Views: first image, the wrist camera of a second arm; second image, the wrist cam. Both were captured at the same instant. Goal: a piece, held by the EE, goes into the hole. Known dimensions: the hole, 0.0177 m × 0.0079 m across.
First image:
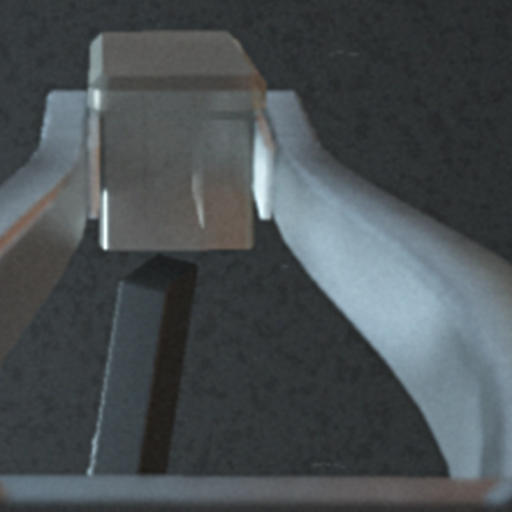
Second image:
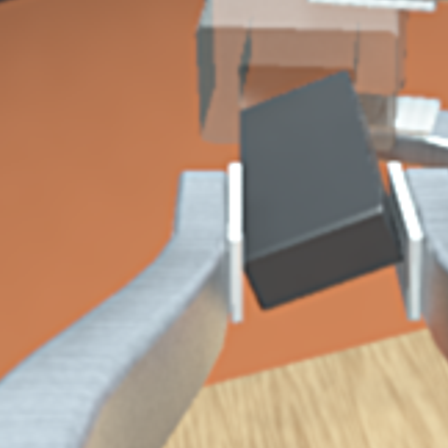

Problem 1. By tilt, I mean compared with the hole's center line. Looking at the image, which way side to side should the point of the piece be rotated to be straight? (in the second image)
Right
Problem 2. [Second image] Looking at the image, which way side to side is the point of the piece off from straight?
Left
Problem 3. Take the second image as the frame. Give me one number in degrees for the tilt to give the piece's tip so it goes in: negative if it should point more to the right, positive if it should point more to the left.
-6°
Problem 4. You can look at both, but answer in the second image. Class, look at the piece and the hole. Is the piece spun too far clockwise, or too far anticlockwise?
anticlockwise
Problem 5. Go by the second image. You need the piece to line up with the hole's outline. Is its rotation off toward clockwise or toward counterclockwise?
It's off toward counterclockwise.
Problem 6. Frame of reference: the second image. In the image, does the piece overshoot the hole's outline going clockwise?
No.
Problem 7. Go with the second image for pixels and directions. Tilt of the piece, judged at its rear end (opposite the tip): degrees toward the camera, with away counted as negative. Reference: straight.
10°
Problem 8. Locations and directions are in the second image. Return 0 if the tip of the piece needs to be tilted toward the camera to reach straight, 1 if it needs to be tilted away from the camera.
0
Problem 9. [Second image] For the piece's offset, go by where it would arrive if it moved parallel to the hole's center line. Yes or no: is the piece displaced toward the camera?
Yes
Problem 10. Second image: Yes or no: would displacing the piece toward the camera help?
No
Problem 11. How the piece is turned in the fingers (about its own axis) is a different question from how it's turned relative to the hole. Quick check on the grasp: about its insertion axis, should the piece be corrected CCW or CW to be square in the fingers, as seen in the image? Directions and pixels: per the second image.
CW
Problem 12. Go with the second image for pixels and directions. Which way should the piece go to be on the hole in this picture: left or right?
left
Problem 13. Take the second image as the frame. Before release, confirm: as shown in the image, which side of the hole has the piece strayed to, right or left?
Right
